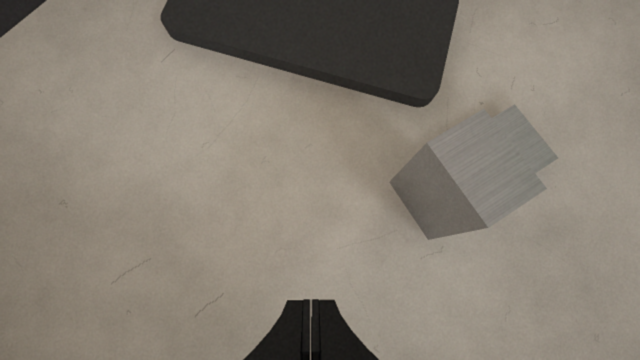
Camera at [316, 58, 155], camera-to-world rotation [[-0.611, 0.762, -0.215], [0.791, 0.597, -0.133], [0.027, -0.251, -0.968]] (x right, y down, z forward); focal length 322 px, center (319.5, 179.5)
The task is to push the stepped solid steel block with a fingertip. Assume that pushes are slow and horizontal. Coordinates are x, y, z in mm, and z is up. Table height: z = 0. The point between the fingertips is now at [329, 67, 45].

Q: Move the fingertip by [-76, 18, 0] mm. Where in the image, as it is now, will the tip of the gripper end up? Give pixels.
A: [480, 167]

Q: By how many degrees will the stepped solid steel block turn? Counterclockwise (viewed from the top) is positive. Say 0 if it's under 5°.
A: 0

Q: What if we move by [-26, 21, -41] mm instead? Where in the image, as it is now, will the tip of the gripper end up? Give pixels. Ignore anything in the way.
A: [384, 280]

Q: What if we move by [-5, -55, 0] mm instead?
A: [194, 198]

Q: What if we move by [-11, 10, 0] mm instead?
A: [355, 303]
